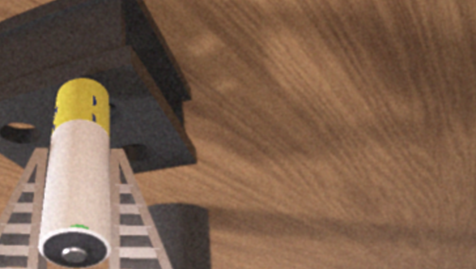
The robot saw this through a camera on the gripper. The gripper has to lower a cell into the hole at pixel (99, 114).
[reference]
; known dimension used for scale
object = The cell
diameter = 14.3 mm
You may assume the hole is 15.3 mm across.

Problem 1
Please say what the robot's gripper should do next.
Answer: Tilt the cell's tail end 21 degrees away from the viewer, pivoting on its leading end. Move the cell 5.0 mm to the right and 17.7 mm away from the viewer. Then slide it straight in.
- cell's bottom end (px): (82, 99)
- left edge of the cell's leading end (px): (57, 98)
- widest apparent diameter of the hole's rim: 48 px
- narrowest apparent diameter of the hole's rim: 24 px
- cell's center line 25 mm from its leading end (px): (79, 162)
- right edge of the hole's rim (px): (123, 115)
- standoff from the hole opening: 5.7 mm
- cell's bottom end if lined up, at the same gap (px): (98, 130)
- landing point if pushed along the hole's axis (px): (83, 82)
